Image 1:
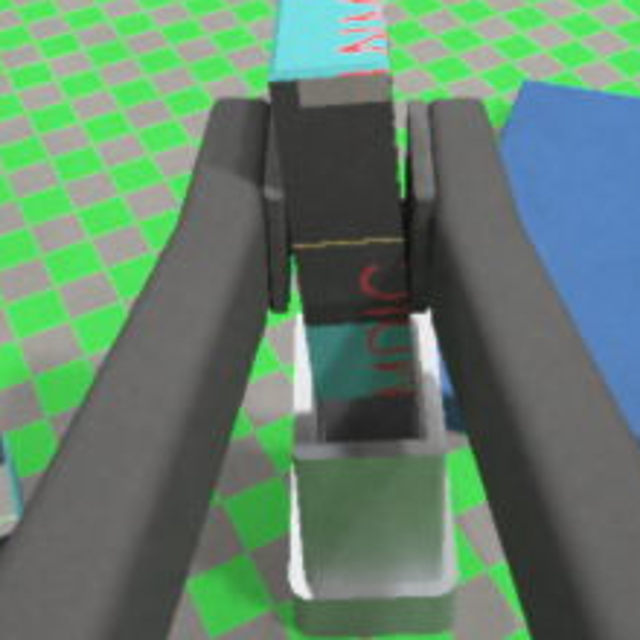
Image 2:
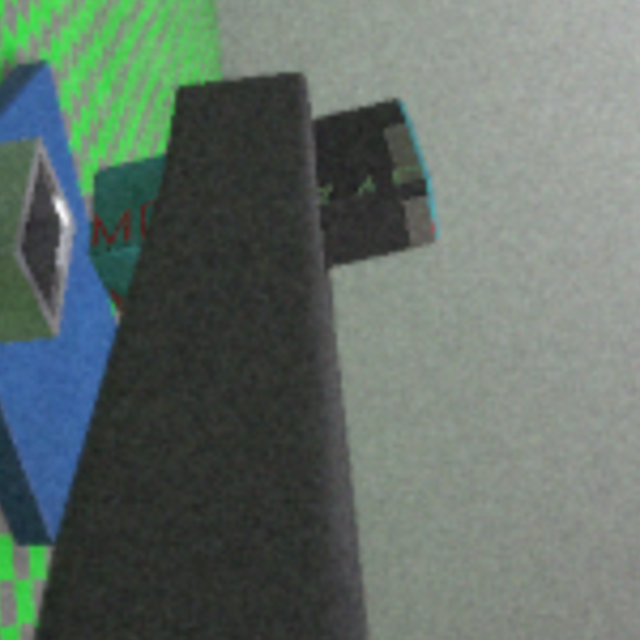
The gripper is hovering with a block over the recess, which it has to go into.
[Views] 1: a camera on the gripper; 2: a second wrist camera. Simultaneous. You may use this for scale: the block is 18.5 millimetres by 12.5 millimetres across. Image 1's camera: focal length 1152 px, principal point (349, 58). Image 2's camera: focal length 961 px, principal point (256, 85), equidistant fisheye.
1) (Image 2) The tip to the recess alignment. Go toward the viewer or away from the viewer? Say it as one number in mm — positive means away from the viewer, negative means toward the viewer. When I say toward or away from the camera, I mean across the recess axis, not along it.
+2.2
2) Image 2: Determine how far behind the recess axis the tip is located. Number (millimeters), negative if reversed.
-2.2
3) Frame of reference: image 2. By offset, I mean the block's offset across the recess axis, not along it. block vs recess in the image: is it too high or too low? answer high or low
low
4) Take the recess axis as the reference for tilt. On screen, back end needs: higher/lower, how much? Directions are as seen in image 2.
Lower, 4°
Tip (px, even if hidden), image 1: (365, 346)
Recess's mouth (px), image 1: (366, 377)
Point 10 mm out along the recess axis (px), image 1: (365, 326)
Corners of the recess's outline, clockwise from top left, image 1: (317, 326), (411, 322), (421, 435), (316, 438)
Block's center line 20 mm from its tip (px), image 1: (351, 226)
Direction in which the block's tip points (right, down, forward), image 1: [0.09, 0.86, 0.51]
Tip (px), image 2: (103, 241)
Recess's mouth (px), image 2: (47, 235)
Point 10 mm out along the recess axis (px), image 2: (109, 227)
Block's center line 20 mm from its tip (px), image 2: (234, 212)
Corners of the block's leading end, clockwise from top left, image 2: (94, 177), (117, 228), (113, 307), (88, 255)
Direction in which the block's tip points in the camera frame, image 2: [-0.97, 0.23, 0.07]
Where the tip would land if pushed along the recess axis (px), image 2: (44, 248)
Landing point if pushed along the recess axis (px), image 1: (366, 394)
